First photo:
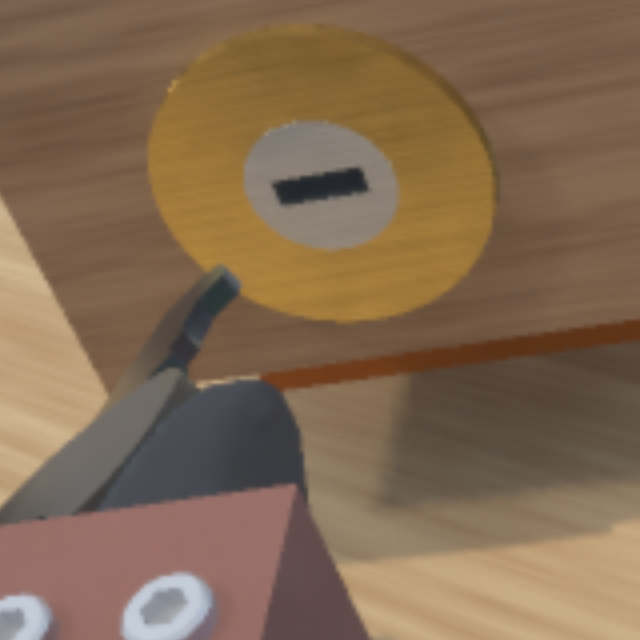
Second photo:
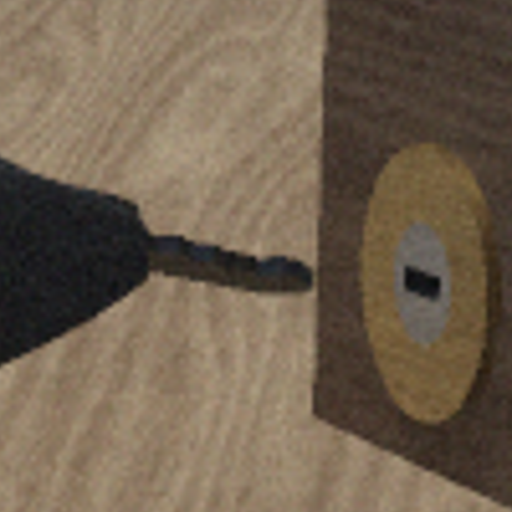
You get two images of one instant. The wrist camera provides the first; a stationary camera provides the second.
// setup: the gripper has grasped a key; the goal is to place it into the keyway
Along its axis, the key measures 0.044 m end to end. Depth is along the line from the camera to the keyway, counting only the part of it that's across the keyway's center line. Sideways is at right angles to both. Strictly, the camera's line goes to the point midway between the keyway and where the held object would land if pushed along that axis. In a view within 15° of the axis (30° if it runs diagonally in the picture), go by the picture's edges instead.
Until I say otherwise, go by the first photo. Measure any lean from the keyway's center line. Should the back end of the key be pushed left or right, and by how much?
Right, 6°

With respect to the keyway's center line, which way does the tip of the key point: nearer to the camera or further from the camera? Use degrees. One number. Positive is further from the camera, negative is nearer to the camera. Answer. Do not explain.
12

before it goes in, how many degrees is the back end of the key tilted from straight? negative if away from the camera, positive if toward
+12°

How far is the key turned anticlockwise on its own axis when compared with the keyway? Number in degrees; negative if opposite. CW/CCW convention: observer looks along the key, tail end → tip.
26

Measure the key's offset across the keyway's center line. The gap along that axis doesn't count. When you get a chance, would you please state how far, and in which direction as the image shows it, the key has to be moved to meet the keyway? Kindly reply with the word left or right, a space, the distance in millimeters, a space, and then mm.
right 5 mm

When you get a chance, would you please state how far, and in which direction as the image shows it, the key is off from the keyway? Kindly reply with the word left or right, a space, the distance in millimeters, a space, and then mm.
left 5 mm

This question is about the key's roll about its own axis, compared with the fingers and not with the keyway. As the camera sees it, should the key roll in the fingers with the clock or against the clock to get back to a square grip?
with the clock

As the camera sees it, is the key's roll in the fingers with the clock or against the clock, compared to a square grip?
against the clock

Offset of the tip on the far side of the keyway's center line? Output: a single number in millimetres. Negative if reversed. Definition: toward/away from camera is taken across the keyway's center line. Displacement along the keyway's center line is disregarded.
5

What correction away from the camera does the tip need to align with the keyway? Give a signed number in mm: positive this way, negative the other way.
-5

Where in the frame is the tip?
(218, 279)

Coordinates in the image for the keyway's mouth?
(320, 186)

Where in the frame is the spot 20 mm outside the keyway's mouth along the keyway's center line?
(270, 336)

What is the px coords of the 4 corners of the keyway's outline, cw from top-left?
(270, 181), (360, 166), (371, 191), (281, 206)

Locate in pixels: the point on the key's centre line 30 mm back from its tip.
(92, 472)

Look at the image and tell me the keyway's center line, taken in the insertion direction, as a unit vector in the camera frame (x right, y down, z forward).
[0.10, -0.59, 0.80]

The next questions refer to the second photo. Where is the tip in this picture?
(309, 281)

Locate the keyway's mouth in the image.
(422, 283)

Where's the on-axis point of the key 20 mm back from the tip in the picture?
(151, 250)

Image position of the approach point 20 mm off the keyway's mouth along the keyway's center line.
(258, 291)

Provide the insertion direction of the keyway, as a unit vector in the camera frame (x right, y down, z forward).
[0.92, 0.01, 0.40]

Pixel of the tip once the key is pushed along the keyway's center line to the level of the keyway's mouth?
(393, 277)

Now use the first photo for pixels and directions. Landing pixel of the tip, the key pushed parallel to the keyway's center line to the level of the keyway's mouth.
(247, 205)

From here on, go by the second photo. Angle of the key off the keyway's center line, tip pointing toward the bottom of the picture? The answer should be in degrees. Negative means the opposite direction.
12

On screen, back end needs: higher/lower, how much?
Lower, 12°
